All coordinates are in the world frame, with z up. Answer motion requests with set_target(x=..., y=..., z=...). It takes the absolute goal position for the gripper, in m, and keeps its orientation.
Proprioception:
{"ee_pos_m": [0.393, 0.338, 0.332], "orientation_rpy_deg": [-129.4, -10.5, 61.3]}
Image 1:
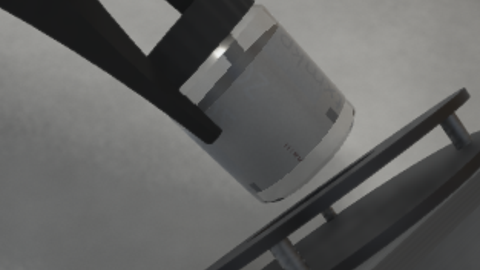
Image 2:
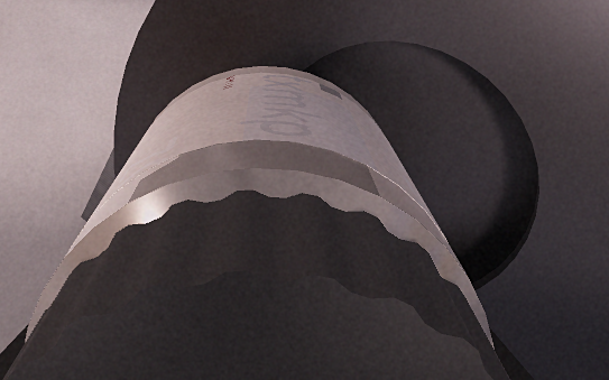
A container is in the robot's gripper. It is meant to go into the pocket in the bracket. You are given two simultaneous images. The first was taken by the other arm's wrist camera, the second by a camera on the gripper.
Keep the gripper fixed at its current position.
set_target(x=0.393, y=0.338, z=0.332)
